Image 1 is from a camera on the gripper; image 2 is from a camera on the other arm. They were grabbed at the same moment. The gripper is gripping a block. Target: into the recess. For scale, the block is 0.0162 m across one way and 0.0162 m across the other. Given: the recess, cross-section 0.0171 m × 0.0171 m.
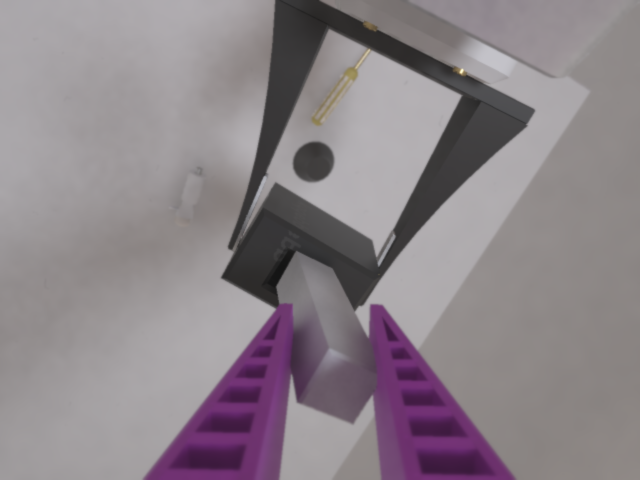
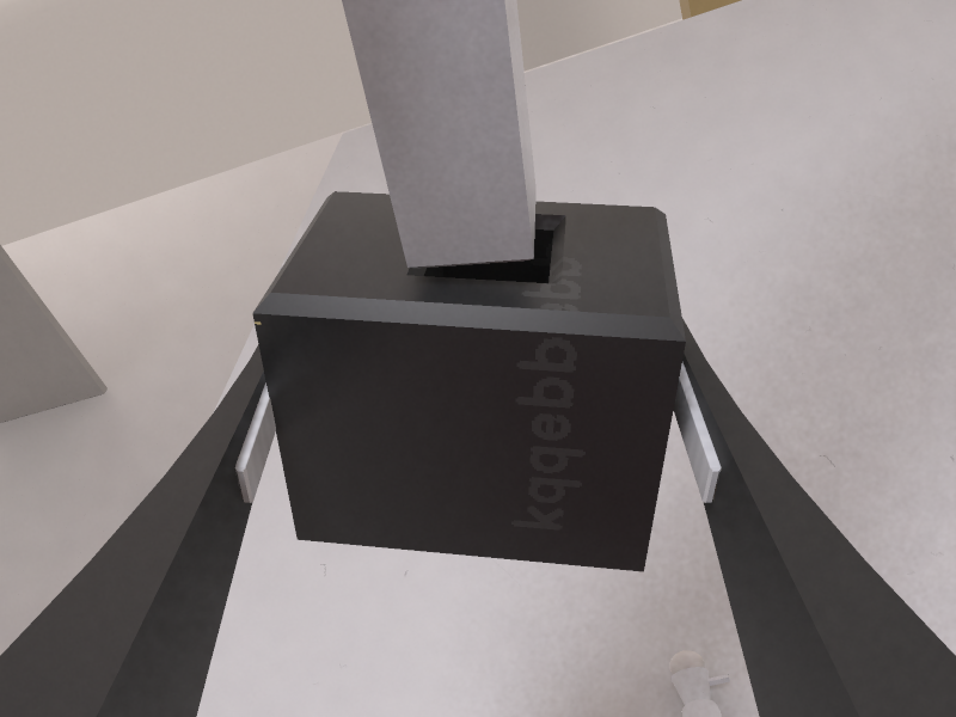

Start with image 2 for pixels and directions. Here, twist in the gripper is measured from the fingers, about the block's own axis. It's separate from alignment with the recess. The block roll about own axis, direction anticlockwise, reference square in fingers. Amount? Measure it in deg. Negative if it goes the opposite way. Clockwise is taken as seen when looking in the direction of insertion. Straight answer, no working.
-29
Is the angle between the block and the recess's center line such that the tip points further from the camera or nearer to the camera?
Further
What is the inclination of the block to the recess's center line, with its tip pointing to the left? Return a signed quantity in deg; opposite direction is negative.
-8
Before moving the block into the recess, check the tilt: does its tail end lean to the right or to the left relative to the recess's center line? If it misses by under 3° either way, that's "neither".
Left
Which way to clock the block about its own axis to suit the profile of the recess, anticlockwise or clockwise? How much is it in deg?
2° clockwise
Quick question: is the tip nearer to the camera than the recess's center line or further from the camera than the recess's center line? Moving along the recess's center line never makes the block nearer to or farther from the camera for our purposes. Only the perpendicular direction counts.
Nearer
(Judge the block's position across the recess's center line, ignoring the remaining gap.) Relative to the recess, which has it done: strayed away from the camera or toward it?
toward
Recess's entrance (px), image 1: [295, 279]
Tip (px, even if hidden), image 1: [304, 276]
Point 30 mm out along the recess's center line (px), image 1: [288, 315]
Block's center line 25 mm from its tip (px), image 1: [313, 302]
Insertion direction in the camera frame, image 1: [0.03, -0.34, 0.94]
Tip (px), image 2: [475, 232]
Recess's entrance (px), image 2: [491, 243]
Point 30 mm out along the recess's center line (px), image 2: [493, 20]
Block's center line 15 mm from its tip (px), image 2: [458, 130]
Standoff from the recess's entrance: 4.0 mm
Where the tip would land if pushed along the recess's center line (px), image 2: [475, 258]
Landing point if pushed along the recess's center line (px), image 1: [304, 272]
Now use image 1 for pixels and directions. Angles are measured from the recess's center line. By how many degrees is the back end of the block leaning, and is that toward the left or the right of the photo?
10°, toward the right.
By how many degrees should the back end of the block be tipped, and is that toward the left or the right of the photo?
10°, toward the left.
